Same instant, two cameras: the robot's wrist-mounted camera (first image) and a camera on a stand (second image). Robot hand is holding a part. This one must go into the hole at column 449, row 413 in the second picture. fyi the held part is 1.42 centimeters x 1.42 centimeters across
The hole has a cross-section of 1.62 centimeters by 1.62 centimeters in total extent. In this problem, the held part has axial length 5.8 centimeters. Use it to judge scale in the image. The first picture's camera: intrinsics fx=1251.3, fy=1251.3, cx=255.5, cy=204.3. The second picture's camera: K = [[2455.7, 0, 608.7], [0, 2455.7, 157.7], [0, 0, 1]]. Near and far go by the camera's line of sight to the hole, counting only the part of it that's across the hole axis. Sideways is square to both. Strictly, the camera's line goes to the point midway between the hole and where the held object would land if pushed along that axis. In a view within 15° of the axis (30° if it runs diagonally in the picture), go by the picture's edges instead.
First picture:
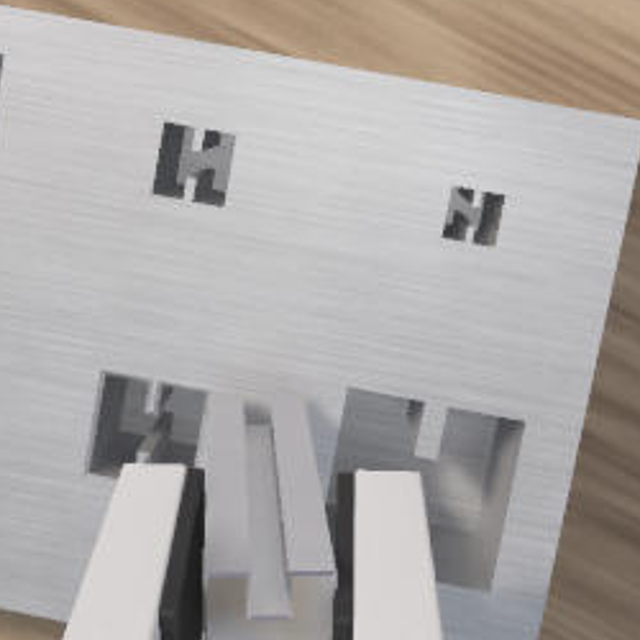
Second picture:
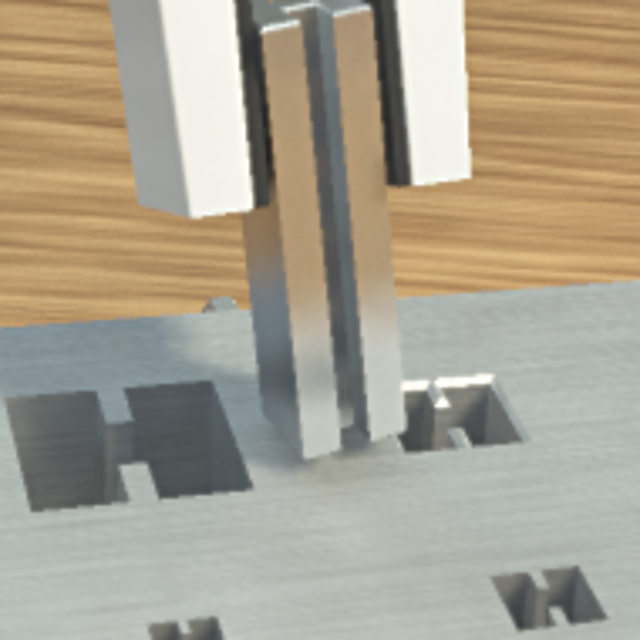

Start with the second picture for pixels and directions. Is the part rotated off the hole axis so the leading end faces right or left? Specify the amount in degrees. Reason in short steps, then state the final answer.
Leading end at [333, 424]
50 mm back along its center line: [299, 64]
If it were straight, that would be at [355, 70]
The difference has a component of 56.8 px left
At about 8.27 px/mm, that's 56.8 / 8.27 = 6.9 mm
Its rear end leans asin(6.9 / 50) = 8° that way, so its leading end points right
Answer: right, 8°
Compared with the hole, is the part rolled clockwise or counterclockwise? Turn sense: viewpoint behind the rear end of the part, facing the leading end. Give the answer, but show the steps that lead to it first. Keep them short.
Across its leading end, its midline runs from [283, 439] to [383, 409]
Matched to the hole, that would run from [280, 435] to [386, 413]
So it's rolled about 10° counterclockwise
Answer: counterclockwise
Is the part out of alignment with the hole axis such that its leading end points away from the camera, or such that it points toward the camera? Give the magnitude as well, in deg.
toward, 2°
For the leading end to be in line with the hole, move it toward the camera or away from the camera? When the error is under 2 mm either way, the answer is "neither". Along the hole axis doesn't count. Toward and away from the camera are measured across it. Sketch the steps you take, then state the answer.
The second picture: leading end at [333, 424], hole at [449, 413]
The first picture: leading end at [256, 436], hole at [146, 435]
Let g be the gap along the axis, d the offset away from the second picture's camera, and s the offset to the right in the second picture
s ≈ -15.0 mm
In the second picture it looks -2.6 mm out along the axis: 0.86 g + 0.51 d + 0.01 s = -2.6
In the first picture it looks -8.5 mm out along the axis: 0.31 g + 0.95 d + 0.07 s = -8.5
Solving: g = 2.2 mm, d = -8.6 mm
Answer: away
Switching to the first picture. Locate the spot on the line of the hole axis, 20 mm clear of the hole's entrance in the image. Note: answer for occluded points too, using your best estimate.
[122, 474]
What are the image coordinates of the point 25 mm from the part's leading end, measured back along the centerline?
[260, 505]
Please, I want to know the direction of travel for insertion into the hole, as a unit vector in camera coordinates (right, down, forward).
[0.08, -0.09, 0.99]
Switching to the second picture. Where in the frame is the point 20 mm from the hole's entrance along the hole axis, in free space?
[460, 281]
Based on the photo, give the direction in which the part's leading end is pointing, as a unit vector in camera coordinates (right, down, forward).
[0.04, 0.92, 0.39]
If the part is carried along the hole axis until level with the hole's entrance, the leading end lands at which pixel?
[333, 440]
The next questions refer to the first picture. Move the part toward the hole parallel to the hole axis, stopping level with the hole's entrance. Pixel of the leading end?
[257, 432]
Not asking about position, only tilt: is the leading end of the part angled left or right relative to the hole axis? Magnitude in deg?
left, 8°
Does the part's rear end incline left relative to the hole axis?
no
